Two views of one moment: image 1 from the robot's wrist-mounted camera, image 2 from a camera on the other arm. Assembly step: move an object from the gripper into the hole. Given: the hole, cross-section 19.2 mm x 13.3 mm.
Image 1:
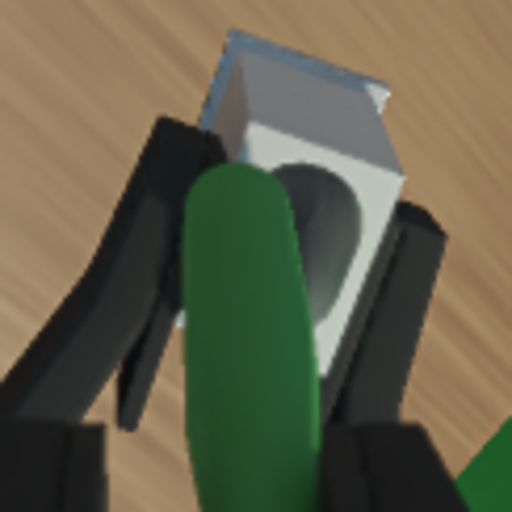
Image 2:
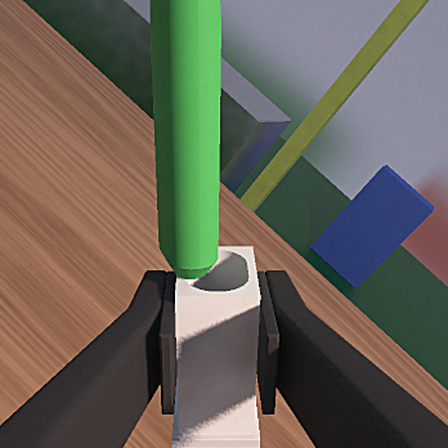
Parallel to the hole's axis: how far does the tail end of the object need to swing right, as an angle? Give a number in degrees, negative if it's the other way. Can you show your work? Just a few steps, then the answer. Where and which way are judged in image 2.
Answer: Leading end at (188, 268)
50 mm back along its center line: (184, 7)
If it were straight, that would be at (184, 7)
The difference has a component of 0.0 px right
At about 5.85 px/mm, that's 0.0 / 5.85 = 0.0 mm
Its tail end leans asin(0.0 / 50) = 0° that way
Answer: 0

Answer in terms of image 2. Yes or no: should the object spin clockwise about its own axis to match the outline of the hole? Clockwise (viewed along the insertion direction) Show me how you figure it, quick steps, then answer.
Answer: Across its leading end, its midline runs from (173, 270) to (202, 266)
Matched to the hole, that would run from (173, 268) to (203, 268)
So it's rolled about 17° counterclockwise
Answer: Yes

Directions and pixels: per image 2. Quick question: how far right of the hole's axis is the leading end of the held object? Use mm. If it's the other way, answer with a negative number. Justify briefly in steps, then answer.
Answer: Leading end at (188, 268), hole at (216, 269)
Gap along the axis ≈ 0.2 mm
Pushed straight in, it lands at (188, 269)
Its miss has a component of 28.5 px left
Scale that way ≈ 4.72 px/mm
Offset = 28.5 / 4.72 = 6.0 mm
Answer: -6.0

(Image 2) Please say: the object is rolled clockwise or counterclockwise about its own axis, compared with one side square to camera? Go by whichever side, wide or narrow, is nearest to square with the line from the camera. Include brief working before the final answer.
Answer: Across its leading end, its midline runs from (173, 270) to (202, 266)
Square to the camera, that would run from (173, 268) to (203, 268)
So it's rolled about 16° counterclockwise
Answer: Counterclockwise

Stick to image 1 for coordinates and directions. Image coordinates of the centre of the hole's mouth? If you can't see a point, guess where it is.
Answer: (288, 252)

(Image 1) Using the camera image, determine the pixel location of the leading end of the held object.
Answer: (234, 232)

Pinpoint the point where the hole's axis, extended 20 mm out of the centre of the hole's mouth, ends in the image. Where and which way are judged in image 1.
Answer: (299, 314)

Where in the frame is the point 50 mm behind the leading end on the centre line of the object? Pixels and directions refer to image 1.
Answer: (252, 408)

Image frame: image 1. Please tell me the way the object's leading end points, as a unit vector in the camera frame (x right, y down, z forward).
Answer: [-0.03, -0.44, 0.90]

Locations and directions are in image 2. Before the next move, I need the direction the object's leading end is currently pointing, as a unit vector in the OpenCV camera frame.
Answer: [0.00, 0.86, 0.51]

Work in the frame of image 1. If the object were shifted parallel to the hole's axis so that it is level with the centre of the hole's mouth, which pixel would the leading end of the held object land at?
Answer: (234, 231)
